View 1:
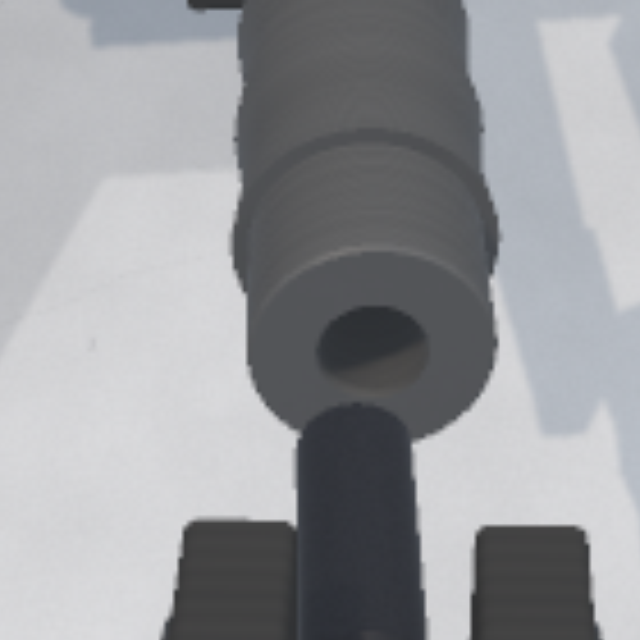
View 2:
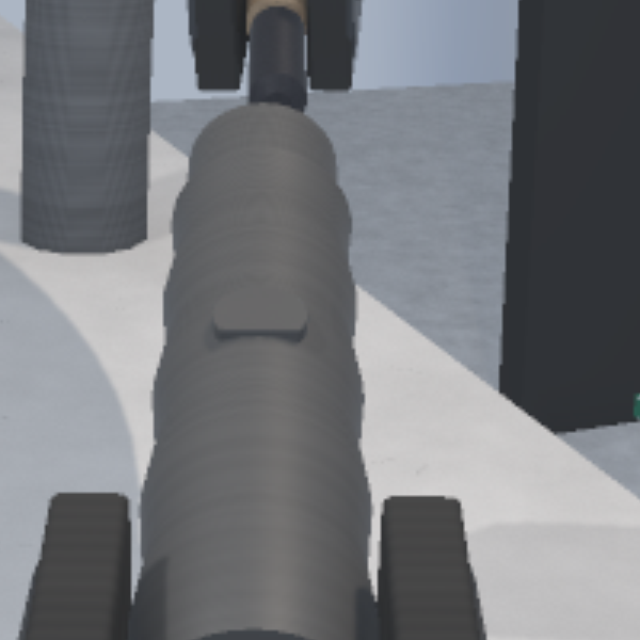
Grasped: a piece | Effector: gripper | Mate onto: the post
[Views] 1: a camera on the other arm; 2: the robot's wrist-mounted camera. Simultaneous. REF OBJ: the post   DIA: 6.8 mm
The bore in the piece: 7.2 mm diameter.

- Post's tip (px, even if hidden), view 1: (353, 432)
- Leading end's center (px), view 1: (372, 352)
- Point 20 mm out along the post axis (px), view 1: (343, 235)
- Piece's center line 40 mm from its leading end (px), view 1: (353, 34)
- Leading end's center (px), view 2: (262, 167)
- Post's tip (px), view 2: (277, 106)
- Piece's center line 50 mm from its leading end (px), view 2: (256, 486)
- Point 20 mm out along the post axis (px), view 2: (276, 200)
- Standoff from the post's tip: 10 mm
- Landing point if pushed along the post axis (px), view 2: (263, 122)
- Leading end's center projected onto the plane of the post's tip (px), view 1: (379, 457)

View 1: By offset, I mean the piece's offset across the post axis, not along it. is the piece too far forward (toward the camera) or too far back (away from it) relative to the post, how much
too far back, 2 mm

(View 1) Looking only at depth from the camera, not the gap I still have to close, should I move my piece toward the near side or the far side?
Toward the near side.

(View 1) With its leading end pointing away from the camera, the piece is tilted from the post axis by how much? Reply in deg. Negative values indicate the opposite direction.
0

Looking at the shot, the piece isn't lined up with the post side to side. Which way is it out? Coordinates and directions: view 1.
Right

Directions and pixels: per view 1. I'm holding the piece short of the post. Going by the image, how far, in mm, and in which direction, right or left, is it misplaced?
1 mm, right
